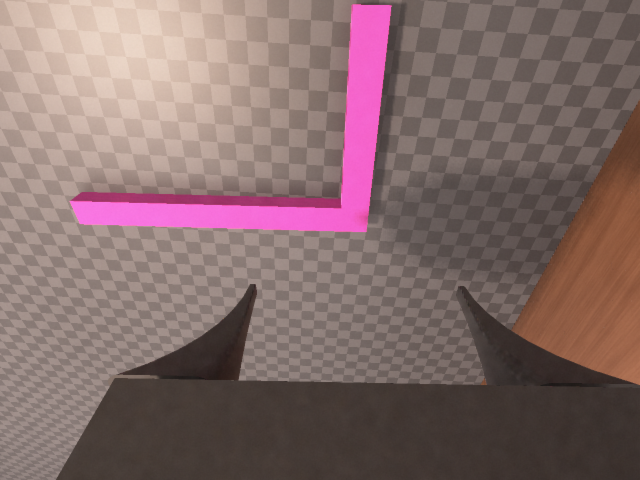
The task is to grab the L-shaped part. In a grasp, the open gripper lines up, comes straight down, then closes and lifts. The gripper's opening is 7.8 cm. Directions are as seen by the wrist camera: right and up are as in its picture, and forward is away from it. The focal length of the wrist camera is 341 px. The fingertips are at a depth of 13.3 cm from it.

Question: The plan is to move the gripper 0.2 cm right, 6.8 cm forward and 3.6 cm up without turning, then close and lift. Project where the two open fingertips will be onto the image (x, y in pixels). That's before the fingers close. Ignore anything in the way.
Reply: (281, 210) and (414, 211)

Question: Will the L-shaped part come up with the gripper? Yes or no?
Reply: No

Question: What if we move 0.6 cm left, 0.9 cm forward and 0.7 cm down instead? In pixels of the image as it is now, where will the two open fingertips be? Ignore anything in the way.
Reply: (245, 301) and (432, 303)

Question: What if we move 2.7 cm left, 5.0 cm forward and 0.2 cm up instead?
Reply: (224, 270) and (368, 271)

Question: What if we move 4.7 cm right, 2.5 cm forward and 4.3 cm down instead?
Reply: (366, 372) and (536, 375)
